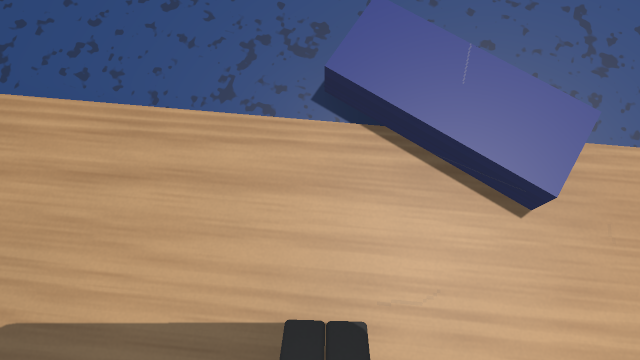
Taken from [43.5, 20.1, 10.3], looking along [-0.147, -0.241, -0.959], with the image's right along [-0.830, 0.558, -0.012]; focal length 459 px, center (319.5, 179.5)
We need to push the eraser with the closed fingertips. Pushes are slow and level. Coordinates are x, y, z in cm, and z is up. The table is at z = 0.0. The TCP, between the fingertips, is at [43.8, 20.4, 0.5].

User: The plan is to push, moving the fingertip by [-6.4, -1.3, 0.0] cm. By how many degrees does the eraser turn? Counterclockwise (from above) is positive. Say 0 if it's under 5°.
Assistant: 34

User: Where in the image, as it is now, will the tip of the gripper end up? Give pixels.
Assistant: [523, 122]

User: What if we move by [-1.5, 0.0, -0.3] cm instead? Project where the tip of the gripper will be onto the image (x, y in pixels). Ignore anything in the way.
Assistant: [384, 292]
